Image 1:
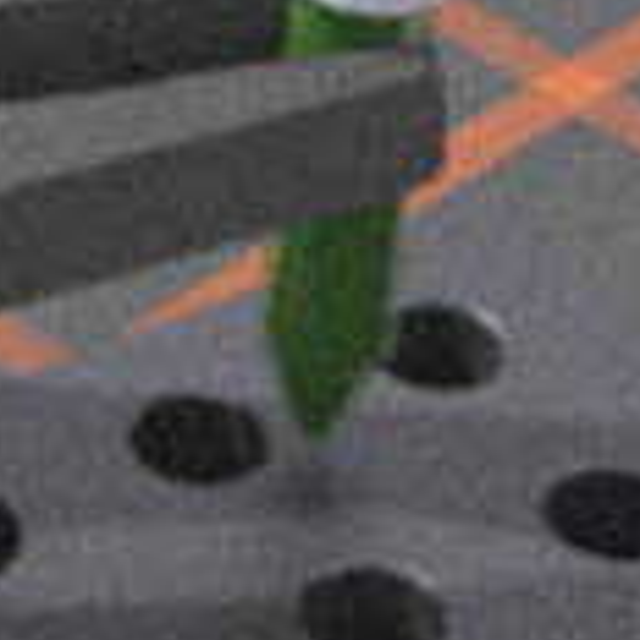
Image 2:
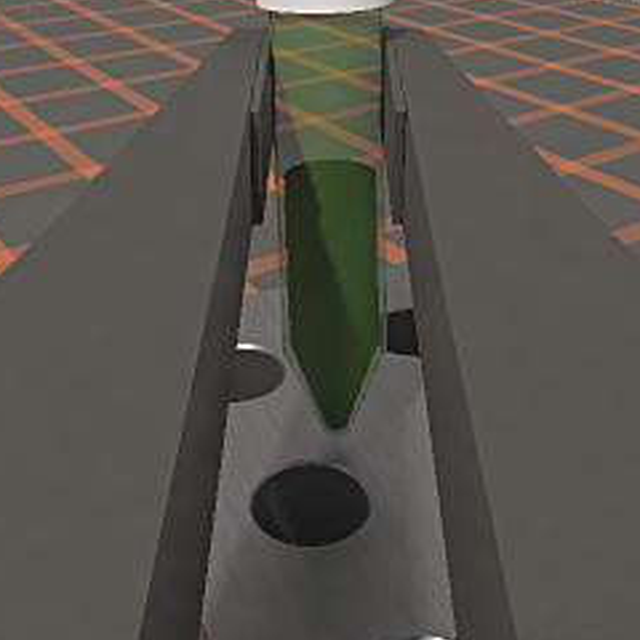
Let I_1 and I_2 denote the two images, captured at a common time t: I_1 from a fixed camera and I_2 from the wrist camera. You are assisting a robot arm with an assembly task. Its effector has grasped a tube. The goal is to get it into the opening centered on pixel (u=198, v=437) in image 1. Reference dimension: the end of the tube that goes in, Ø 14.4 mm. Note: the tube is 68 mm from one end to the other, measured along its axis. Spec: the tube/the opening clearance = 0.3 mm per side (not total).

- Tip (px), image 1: [312, 434]
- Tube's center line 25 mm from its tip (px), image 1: [335, 246]
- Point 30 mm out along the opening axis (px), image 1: [213, 217]
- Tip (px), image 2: [336, 429]
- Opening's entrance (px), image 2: [310, 500]
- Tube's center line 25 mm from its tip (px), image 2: [332, 262]
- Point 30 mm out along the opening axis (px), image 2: [309, 291]
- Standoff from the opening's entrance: 2 mm
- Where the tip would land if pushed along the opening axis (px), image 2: [336, 443]
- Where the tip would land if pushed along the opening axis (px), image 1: [310, 450]

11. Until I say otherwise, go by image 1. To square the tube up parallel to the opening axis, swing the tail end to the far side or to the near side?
Near side

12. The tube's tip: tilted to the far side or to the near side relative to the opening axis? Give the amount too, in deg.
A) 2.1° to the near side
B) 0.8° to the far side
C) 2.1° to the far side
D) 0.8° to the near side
A

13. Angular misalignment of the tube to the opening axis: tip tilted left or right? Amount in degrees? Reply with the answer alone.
Left, 2.2°

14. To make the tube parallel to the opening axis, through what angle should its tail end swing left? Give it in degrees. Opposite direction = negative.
2.2

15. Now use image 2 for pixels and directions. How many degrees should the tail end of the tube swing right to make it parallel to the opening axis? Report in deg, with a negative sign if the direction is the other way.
1.5

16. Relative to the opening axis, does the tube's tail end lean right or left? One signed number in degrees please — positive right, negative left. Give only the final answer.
-1.5
